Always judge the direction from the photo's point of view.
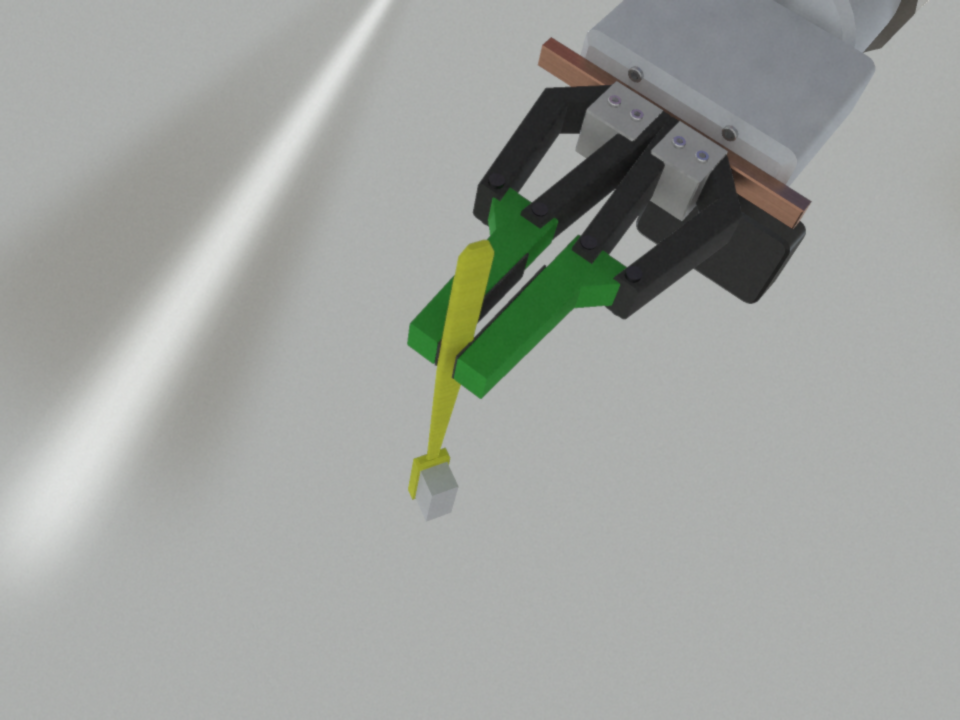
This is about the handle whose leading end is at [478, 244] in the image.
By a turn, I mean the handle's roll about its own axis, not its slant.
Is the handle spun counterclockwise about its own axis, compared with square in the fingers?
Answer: No
